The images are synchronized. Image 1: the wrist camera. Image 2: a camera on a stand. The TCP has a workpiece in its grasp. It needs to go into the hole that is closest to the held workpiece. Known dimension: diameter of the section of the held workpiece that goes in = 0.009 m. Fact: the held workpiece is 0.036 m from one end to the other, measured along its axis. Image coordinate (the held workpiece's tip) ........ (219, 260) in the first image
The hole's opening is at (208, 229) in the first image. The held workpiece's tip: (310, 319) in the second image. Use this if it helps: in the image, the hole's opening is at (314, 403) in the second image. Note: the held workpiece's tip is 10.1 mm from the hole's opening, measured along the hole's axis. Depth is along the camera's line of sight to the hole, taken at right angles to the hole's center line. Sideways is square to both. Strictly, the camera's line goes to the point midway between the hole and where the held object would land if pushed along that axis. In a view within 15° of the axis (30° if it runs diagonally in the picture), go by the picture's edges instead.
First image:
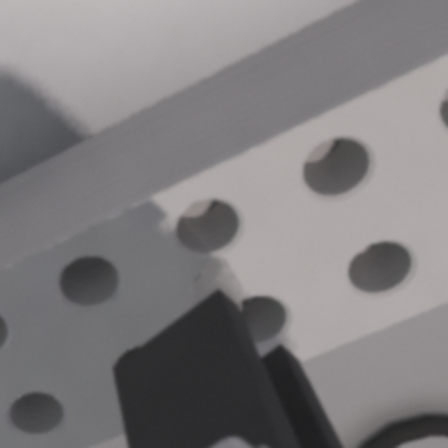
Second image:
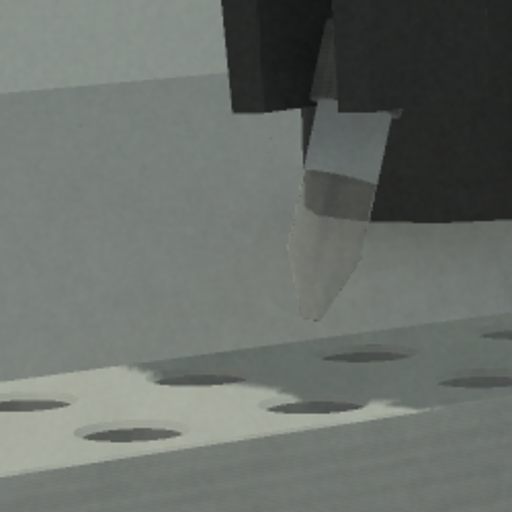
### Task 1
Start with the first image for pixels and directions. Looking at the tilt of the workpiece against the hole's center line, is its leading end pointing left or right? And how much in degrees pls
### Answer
18° right
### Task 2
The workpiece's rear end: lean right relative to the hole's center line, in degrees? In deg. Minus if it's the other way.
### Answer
-18
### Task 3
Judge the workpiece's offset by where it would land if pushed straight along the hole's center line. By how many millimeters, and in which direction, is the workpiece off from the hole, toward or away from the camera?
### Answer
1.1 mm away from the camera
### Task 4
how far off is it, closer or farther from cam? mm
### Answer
farther, 1.1 mm
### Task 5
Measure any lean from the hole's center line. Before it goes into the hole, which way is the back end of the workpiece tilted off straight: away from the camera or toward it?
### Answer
The back end is tilted 4° away from the camera.
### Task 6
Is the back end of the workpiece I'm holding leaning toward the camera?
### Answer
No.
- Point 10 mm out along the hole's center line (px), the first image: (219, 255)
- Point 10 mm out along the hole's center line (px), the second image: (312, 321)
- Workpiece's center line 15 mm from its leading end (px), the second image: (335, 198)
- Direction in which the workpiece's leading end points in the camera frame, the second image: [-0.21, 0.98, -0.05]
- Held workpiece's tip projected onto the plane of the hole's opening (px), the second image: (312, 401)
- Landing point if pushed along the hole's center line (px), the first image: (208, 234)
